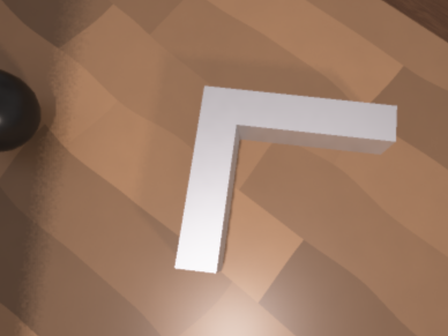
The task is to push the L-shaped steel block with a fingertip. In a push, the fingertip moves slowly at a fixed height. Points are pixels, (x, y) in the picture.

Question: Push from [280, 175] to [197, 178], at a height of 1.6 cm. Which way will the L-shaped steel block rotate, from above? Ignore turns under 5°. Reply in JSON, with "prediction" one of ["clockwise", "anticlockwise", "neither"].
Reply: {"prediction": "clockwise"}
